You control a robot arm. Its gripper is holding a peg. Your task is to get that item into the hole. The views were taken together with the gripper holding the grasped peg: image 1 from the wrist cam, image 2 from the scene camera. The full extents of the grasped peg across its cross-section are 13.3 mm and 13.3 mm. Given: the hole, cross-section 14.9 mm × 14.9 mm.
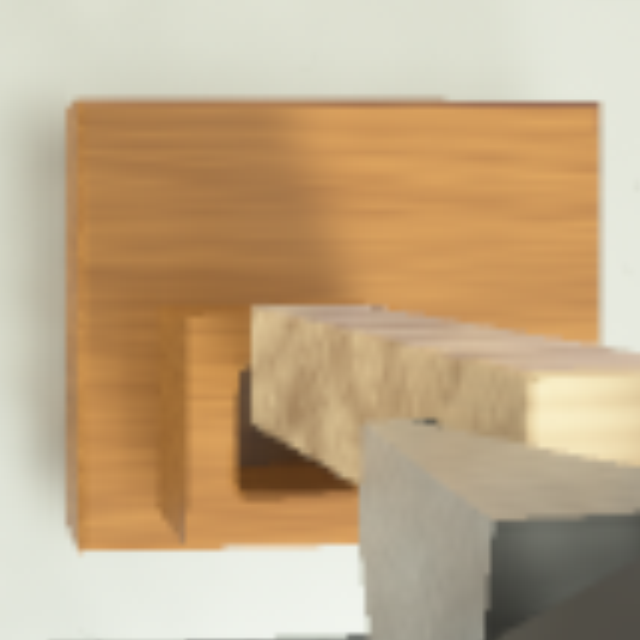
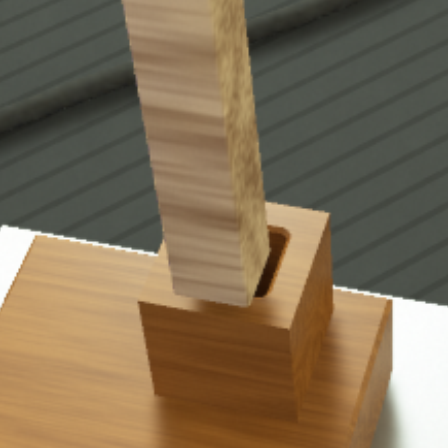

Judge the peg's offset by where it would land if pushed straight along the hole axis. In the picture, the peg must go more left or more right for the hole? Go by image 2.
More right
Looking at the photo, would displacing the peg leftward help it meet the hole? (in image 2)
No
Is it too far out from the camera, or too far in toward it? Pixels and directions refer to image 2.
Too far in toward the camera, 7.6 mm.
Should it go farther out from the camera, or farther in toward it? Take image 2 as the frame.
Farther out from the camera, 7.6 mm.
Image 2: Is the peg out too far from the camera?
No
